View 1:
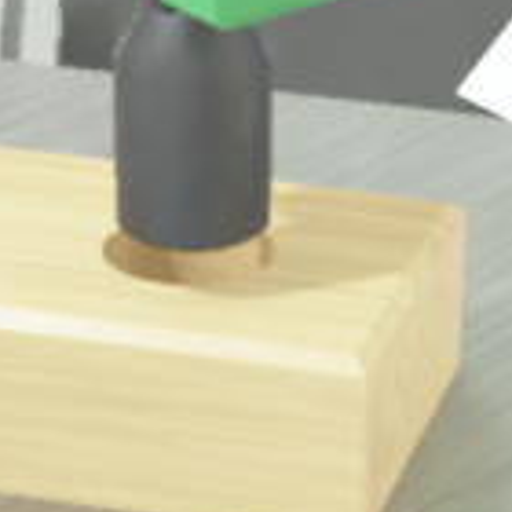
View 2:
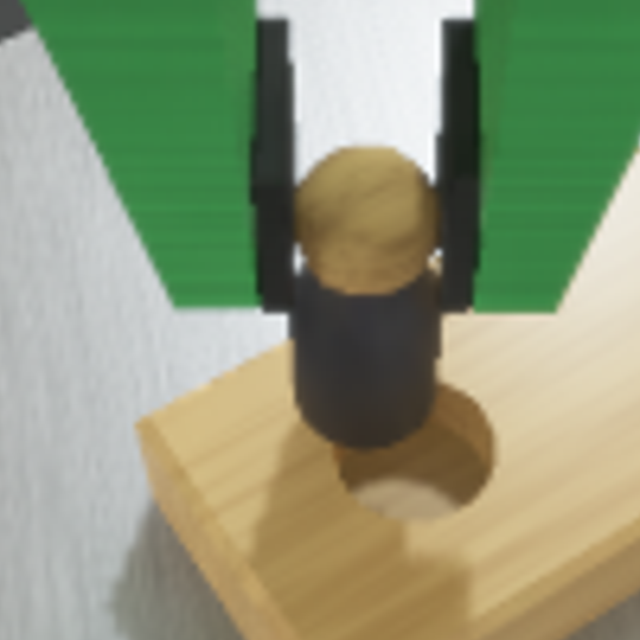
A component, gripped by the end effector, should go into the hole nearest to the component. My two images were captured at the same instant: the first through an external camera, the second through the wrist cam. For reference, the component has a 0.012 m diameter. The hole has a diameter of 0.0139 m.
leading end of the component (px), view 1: (193, 223)
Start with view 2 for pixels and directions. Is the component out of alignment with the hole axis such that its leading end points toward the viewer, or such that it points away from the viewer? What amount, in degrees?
0 degrees
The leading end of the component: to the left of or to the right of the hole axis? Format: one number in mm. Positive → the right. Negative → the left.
-4.3
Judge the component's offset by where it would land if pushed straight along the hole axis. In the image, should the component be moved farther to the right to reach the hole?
Yes
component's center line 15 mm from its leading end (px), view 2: (365, 290)
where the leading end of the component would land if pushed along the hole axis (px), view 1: (193, 276)
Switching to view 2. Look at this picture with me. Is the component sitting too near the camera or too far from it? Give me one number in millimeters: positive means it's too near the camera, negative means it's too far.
-3.0 mm
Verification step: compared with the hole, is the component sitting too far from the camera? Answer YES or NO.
YES
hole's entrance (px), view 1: (189, 249)
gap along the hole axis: 4.5 mm
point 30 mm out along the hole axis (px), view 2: (426, 244)
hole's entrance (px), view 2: (414, 447)
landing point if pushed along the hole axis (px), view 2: (365, 415)
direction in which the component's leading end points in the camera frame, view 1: [-0.02, 0.91, 0.42]
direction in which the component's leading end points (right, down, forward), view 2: [-0.01, 0.50, 0.86]
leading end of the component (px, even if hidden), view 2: (365, 389)
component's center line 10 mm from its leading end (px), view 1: (193, 101)
